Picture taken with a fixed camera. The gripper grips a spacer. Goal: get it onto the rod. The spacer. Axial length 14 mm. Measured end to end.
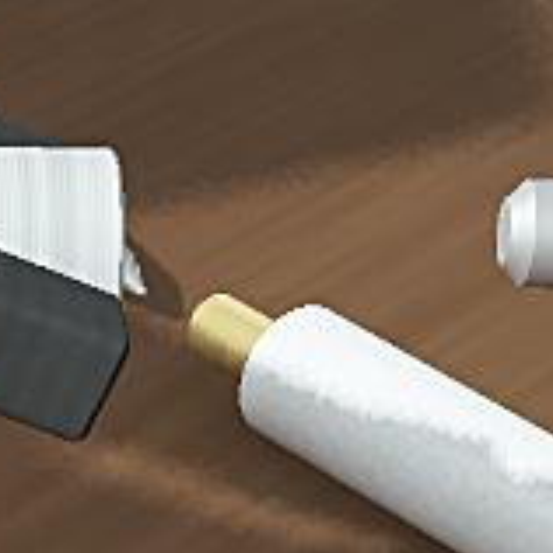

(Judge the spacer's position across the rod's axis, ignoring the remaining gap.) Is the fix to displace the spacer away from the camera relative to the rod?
No
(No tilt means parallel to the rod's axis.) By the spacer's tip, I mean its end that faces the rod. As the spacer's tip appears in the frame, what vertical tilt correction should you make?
Tip tilted down
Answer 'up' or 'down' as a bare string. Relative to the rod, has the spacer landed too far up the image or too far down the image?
down
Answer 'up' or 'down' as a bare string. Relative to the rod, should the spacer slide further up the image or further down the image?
up
